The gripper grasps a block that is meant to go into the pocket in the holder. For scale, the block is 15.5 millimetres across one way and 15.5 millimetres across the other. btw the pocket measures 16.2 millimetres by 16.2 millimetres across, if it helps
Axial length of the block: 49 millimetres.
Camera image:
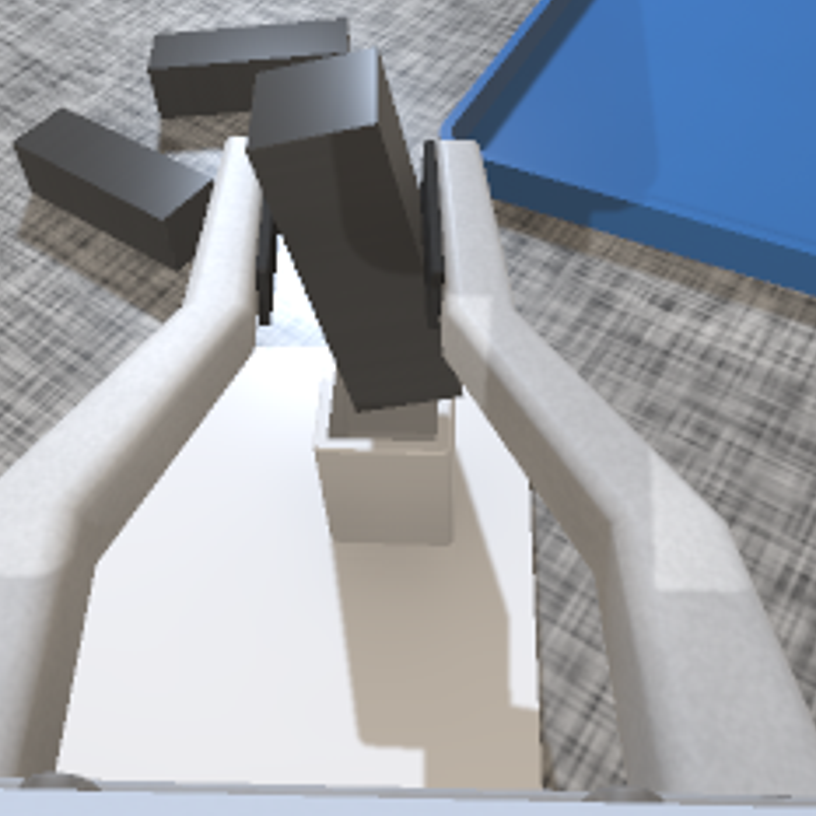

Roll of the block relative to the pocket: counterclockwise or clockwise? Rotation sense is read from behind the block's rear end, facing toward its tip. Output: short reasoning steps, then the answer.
Across its tip, its midline runs from [357, 371] to [460, 354]
Matched to the pocket, that would run from [357, 368] to [460, 358]
So it's rolled about 4° counterclockwise
=> Counterclockwise
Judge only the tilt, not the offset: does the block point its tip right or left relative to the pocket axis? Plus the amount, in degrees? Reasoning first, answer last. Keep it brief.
Tip at [408, 363]
30 mm back along its center line: [356, 216]
If it were straight, that would be at [396, 213]
The difference has a component of 40.4 px left
At about 7.81 px/mm, that's 40.4 / 7.81 = 5.2 mm
Its rear end leans asin(5.2 / 30) = 10° that way, so its tip points right
=> Right, 10 degrees
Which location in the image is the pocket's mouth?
[384, 395]
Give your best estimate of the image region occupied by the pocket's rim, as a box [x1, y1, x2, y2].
[326, 353, 439, 441]
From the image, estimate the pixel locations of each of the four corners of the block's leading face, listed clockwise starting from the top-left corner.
[357, 331], [456, 315], [463, 397], [356, 413]
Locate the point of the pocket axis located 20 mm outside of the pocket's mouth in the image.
[375, 307]
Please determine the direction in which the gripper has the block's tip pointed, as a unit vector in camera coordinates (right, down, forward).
[0.26, 0.72, 0.64]
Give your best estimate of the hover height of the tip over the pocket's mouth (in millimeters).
8.3 mm
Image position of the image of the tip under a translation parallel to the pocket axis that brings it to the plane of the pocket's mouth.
[410, 397]
